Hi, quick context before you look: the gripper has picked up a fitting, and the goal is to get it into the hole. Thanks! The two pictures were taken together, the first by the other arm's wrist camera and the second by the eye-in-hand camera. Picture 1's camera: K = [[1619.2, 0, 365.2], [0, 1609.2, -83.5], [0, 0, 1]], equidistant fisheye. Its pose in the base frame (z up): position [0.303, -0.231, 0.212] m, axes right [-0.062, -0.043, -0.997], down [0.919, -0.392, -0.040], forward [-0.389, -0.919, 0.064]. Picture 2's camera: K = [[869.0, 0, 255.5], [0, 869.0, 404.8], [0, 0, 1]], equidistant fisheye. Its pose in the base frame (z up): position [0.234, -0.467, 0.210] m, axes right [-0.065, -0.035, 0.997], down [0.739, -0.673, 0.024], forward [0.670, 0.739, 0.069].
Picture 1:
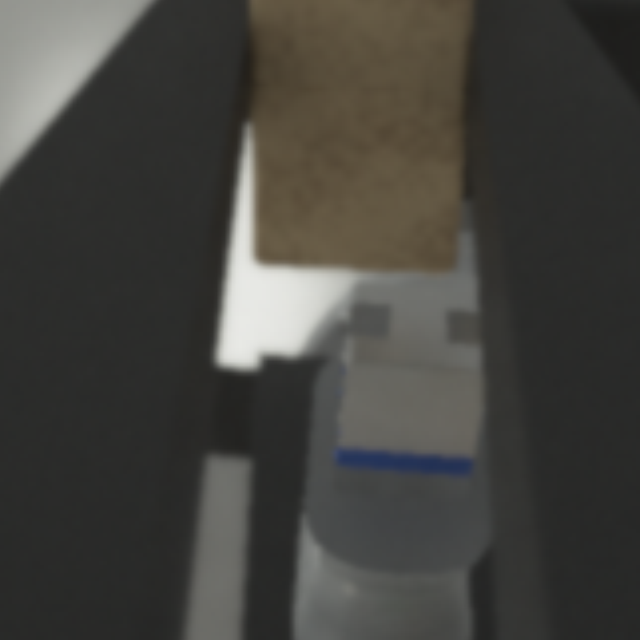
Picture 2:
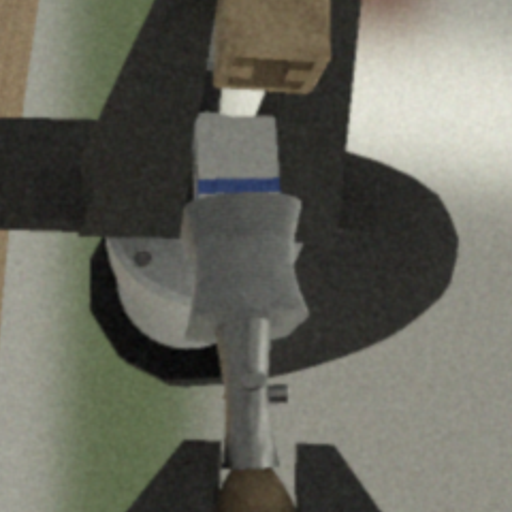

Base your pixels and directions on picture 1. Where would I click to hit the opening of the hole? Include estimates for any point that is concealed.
(355, 222)
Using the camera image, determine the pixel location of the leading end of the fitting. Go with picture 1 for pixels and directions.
(418, 323)
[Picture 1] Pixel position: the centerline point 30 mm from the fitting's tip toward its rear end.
(381, 584)
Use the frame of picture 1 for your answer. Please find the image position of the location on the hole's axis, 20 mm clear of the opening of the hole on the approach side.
(348, 432)
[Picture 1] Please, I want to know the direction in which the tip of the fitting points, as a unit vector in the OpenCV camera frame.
[0.09, -0.91, -0.39]
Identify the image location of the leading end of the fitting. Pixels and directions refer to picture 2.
(231, 130)
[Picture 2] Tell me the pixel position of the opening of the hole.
(269, 73)
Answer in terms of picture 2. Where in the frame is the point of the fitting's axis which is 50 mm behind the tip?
(252, 495)
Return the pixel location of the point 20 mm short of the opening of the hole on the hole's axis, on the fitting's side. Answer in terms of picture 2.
(268, 209)
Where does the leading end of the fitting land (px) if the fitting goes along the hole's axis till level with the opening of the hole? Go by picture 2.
(233, 73)
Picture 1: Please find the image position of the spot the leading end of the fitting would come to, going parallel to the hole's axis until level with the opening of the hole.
(423, 227)
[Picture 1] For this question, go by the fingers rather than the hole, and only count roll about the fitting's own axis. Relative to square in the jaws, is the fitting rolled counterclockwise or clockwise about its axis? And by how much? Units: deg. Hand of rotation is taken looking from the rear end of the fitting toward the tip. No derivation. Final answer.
clockwise, 6.8 deg
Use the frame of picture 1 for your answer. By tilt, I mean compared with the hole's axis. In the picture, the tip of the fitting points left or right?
right
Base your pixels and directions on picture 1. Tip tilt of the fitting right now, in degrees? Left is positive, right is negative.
-3.5°
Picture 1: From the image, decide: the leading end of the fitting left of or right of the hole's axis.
right
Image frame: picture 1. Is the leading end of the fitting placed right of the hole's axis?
yes
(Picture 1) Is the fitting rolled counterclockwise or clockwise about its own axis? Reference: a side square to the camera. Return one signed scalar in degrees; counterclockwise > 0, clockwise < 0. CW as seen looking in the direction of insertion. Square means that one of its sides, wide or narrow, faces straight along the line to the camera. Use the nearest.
-4.6
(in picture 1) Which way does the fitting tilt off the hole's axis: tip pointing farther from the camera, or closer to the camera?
closer
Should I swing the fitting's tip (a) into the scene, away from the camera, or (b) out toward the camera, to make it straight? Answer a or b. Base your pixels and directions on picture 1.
a
